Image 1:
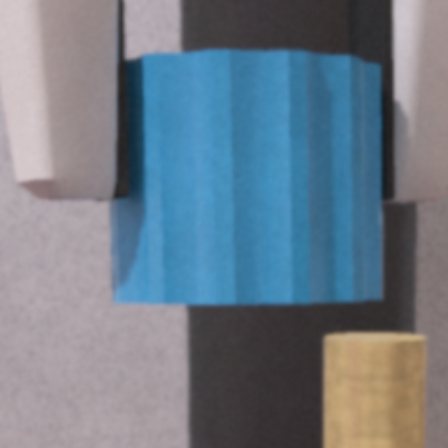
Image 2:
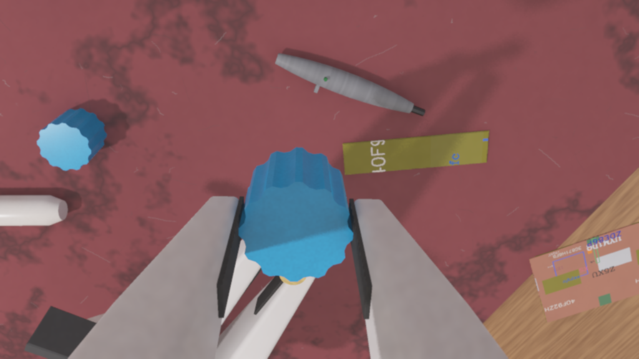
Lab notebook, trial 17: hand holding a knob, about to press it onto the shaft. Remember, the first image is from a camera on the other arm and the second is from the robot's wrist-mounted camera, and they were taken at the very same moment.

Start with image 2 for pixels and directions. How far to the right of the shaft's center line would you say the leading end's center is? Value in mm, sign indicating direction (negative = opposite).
0.5

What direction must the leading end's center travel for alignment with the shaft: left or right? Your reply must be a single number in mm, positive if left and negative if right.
0.5

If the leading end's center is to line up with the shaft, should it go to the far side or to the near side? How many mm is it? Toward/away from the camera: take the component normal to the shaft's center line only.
25.8 mm to the far side

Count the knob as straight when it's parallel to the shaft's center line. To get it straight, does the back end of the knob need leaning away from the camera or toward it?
Away from the camera

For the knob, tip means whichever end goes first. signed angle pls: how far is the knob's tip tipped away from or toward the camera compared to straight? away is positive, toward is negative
+2°
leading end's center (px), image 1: (247, 300)
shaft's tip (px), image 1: (375, 337)
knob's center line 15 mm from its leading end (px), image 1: (244, 131)
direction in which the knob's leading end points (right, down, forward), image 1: [0.01, 0.99, 0.12]
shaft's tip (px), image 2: (293, 274)
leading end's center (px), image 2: (297, 192)
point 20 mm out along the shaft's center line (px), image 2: (292, 324)
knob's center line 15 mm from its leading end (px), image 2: (296, 221)
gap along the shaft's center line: 1.3 mm
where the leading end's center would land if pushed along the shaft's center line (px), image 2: (297, 190)
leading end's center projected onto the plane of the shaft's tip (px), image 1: (247, 314)

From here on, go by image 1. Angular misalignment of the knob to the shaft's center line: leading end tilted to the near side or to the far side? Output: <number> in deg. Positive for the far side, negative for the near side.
-2

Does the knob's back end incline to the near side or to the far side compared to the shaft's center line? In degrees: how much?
2° to the far side
